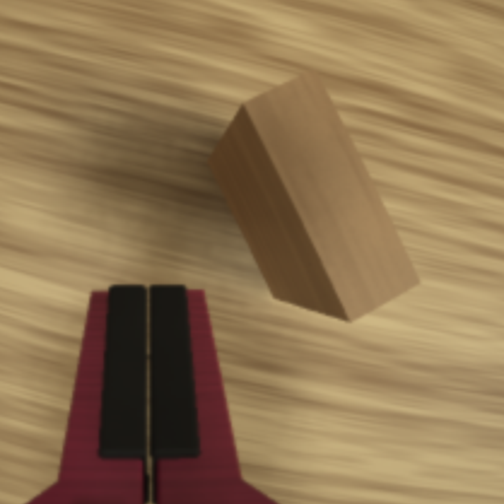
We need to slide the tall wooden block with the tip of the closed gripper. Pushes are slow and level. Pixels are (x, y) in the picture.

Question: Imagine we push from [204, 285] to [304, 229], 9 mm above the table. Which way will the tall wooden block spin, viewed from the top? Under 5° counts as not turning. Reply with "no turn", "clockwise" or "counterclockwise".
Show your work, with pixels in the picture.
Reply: In the picture, it goes mostly right.
The center of mass is at [291, 209]. Projected to the push's height, it's at [267, 217].
The push's line passes below the center of mass.
Pushing right, below the center of mass, turns it counterclockwise.
Answer: counterclockwise
